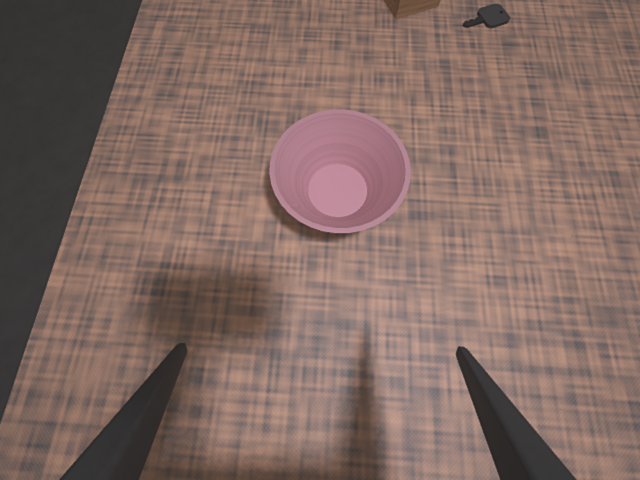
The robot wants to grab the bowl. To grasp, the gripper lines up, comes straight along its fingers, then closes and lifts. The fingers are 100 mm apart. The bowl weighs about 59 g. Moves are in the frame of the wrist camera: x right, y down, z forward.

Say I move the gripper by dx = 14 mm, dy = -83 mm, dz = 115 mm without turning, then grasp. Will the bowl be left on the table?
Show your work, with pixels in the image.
Open fingertips: [271, 180] and [409, 181]
Their height above the table: 20 mm
Way in: clear.
The fingers overlap it by 30 mm from their tips.
Width at the pads: 88 mm
Once gripped, the pads press on it about 25° from head-on.
Weight: about 59 g
Center of mass: [338, 181]
The pads can hold that.
Answer: No.

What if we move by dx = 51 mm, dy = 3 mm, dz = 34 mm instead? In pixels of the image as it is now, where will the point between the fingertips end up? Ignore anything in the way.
[429, 331]

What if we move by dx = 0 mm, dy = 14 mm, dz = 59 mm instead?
[320, 338]
